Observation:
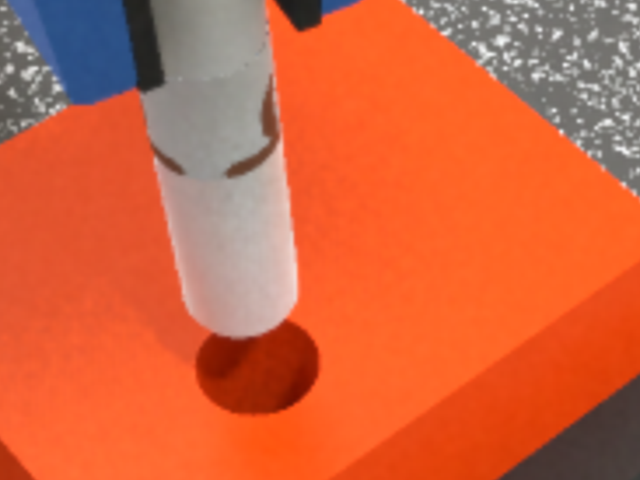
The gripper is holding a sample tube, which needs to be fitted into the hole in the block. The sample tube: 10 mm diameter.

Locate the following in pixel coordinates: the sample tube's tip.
(242, 296)
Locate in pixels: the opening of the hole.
(257, 364)
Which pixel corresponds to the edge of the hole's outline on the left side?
(195, 373)
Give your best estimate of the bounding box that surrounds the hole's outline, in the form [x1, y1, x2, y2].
[194, 314, 320, 415]
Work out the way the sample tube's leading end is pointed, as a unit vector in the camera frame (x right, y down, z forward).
[-0.02, 0.52, 0.85]
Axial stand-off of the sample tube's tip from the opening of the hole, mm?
10.9 mm
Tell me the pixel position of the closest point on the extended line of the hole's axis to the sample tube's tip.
(246, 290)
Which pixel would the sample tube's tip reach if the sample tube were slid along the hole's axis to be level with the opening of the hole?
(254, 370)
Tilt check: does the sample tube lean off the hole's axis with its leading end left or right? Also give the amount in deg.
0 deg
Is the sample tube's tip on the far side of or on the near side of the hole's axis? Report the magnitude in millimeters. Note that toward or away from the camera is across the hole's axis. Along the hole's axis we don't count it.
near side, 0.6 mm
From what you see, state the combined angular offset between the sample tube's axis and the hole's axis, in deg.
0 deg
